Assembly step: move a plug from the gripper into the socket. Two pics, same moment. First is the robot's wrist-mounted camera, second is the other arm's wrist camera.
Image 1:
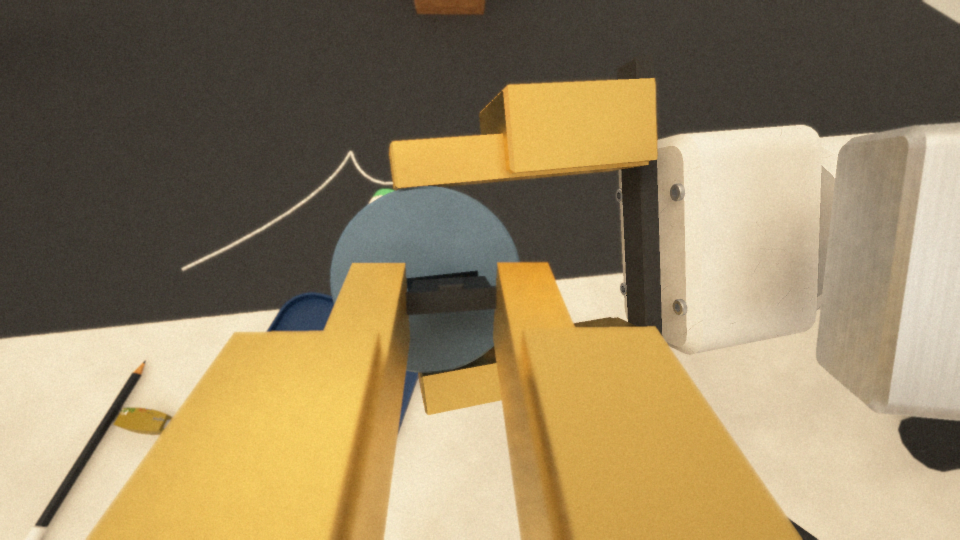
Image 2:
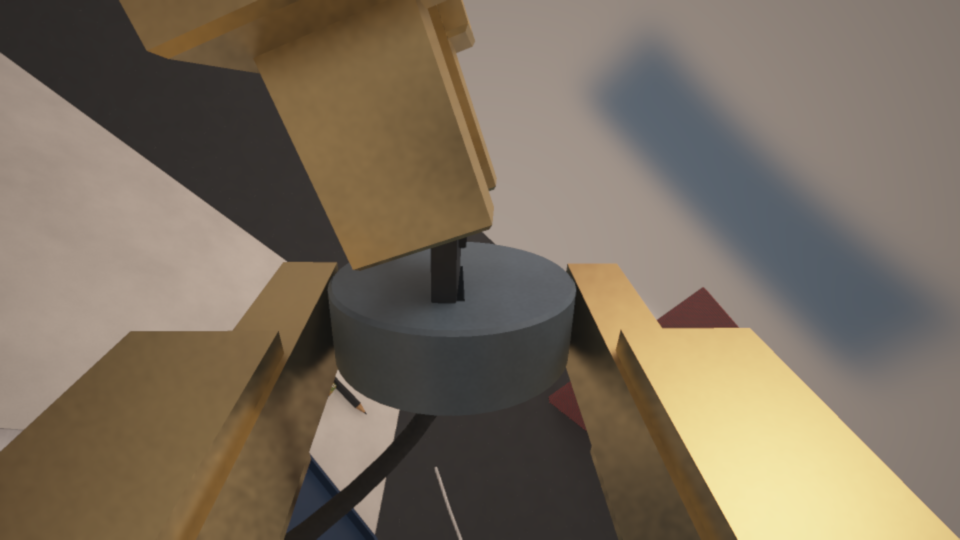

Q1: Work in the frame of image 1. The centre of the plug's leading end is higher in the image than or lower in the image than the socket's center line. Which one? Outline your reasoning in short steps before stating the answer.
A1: Leading end at (449, 286), socket at (443, 283)
Gap along the axis ≈ 0.5 mm
Pushed straight in, it lands at (449, 285)
Its miss has a component of 2.6 px toward the bottom of the picture
Scale that way ≈ 3.65 px/mm
Offset = 2.6 / 3.65 = 0.7 mm
Answer: lower
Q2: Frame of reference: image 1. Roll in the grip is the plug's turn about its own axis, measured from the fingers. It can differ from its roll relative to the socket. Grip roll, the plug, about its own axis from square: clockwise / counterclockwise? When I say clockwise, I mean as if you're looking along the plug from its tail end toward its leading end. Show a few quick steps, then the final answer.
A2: Across its leading end, its midline runs from (414, 288) to (484, 283)
Square in the fingers, that would run from (414, 286) to (485, 285)
So it's rolled about 3° counterclockwise
Answer: counterclockwise
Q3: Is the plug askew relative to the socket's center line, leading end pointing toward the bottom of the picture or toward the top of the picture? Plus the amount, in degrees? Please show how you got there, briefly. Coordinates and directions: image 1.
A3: Leading end at (449, 286)
10 mm back along its center line: (450, 293)
If it were straight, that would be at (449, 294)
The difference has a component of 0.4 px toward the top of the picture
At about 3.99 px/mm, that's 0.4 / 3.99 = 0.1 mm
Its tail end leans asin(0.1 / 10) = 1° that way, so its leading end points toward the bottom of the picture
Answer: down, 1 degree
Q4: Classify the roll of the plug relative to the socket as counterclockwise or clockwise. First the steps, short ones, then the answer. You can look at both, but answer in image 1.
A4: Across its leading end, its midline runs from (414, 288) to (484, 283)
Matched to the socket, that would run from (414, 290) to (484, 282)
So it's rolled about 3° clockwise
Answer: clockwise
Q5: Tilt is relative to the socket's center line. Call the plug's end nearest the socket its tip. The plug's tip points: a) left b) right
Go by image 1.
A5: a
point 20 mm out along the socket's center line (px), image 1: (440, 300)
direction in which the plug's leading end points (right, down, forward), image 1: [-0.10, -0.15, 0.98]
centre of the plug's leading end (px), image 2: (447, 282)
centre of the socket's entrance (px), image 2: (451, 281)
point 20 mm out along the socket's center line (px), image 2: (452, 183)
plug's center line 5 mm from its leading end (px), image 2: (447, 259)
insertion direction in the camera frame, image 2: [-0.02, 0.94, 0.35]
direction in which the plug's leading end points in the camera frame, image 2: [-0.03, 0.92, 0.38]
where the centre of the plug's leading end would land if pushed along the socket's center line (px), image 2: (447, 284)
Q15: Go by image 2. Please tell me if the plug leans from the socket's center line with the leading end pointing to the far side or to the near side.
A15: far side
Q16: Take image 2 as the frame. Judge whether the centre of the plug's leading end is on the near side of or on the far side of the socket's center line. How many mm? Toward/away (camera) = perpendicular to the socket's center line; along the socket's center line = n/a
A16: near side, 1.7 mm
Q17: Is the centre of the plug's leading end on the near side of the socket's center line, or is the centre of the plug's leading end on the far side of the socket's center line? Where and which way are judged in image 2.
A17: near side
